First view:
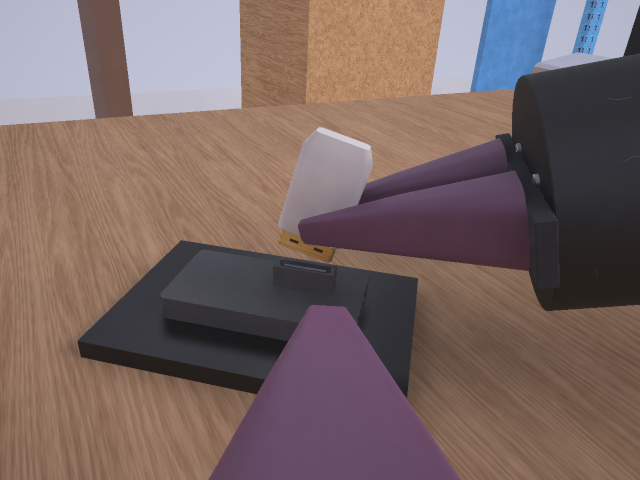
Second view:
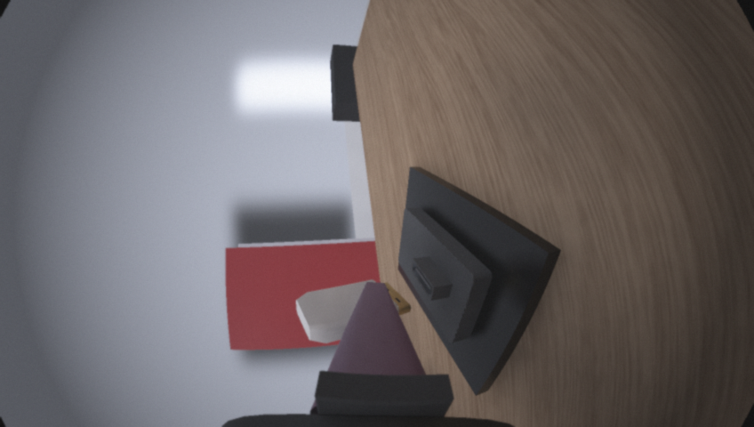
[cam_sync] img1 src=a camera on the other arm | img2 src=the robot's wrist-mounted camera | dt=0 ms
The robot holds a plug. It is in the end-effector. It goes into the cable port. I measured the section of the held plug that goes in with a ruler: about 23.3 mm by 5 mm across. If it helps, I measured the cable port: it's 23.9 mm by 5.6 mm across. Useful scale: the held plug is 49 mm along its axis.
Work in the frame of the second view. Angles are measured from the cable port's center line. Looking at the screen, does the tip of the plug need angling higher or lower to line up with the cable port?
Lower
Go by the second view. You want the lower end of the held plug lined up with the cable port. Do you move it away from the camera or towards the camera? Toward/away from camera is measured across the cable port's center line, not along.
Towards
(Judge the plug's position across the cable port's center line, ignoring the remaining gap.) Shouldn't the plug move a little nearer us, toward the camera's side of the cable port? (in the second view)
Yes
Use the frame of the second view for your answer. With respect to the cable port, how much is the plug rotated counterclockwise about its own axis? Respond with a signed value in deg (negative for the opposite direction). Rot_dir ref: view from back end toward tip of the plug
+2
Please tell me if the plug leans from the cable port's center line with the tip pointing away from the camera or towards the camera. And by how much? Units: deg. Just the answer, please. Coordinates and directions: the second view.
Away, 13 degrees
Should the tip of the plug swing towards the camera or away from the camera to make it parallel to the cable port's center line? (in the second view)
Towards
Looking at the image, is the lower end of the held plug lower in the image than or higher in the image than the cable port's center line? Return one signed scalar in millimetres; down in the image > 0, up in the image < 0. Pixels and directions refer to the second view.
+8
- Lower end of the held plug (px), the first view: [304, 251]
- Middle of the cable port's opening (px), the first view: [305, 266]
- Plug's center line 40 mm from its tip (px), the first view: [336, 160]
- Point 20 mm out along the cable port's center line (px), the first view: [307, 224]
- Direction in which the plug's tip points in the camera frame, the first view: [-0.30, 0.84, 0.44]
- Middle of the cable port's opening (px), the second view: [421, 278]
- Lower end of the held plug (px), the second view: [397, 296]
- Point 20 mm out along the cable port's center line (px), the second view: [383, 283]
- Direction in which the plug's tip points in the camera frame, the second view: [0.87, -0.08, 0.49]
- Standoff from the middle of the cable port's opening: 12 mm
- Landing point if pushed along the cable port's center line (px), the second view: [419, 293]
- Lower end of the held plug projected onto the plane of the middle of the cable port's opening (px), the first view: [303, 277]
